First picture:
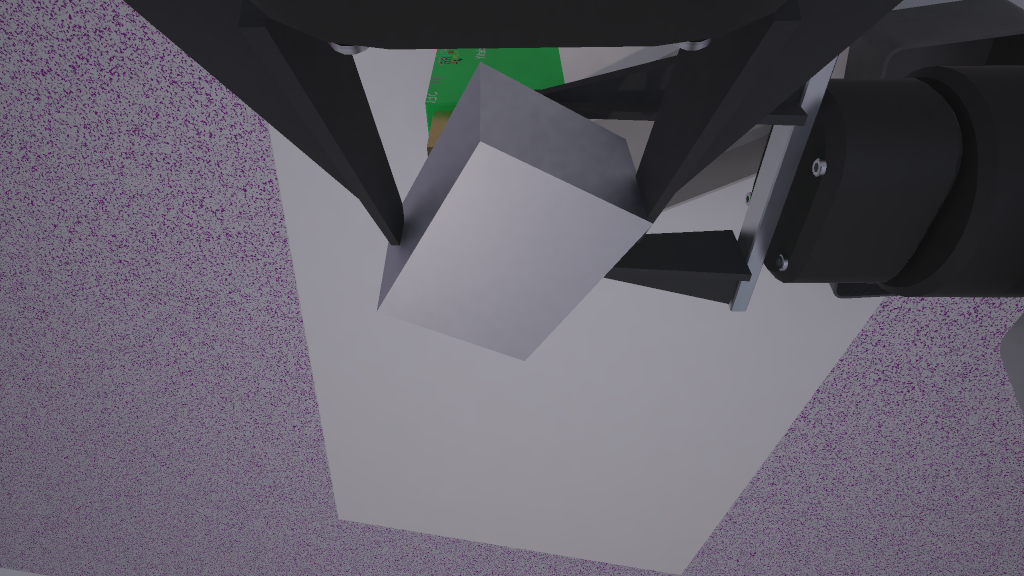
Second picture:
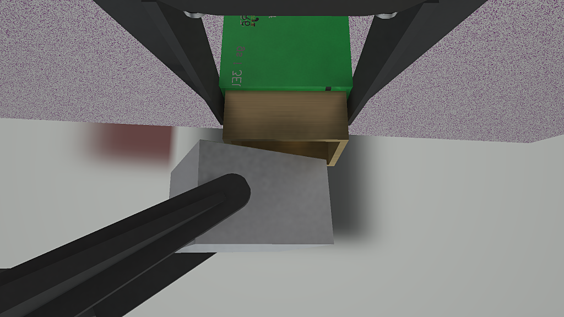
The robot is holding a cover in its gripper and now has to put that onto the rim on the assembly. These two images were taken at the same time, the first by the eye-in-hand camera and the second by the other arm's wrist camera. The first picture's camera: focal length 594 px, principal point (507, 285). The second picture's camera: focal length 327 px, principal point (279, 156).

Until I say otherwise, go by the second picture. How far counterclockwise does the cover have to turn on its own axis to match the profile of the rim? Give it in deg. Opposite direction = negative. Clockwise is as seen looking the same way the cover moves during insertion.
30
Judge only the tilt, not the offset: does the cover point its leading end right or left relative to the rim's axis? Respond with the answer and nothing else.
left
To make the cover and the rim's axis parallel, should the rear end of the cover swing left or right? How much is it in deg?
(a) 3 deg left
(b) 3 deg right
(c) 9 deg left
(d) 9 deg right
a
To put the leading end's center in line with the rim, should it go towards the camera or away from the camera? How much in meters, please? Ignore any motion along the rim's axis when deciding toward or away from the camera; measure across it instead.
0.0008 m away
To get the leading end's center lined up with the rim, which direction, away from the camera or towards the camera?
away
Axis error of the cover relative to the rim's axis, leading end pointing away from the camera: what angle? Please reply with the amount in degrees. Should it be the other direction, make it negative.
2
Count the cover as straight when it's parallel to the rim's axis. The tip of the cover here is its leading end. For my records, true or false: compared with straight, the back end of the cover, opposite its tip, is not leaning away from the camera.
True
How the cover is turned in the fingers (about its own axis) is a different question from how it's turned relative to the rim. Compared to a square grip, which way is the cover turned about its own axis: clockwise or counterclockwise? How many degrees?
30 deg clockwise
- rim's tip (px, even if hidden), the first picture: (497, 220)
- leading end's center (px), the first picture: (502, 182)
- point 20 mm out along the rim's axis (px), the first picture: (497, 263)
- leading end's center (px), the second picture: (246, 165)
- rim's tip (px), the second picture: (285, 154)
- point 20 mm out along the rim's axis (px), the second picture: (284, 199)
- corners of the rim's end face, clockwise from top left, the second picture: (222, 138), (349, 139), (334, 166), (235, 165)
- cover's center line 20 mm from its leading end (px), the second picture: (246, 212)
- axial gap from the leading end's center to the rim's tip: 0.0058 m
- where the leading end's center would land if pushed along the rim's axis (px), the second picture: (246, 152)
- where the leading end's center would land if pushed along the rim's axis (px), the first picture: (502, 171)
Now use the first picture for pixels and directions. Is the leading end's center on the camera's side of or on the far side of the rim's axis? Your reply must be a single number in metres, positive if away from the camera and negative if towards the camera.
-0.0166
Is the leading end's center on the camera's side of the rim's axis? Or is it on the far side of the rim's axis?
camera's side
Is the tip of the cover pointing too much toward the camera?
Yes
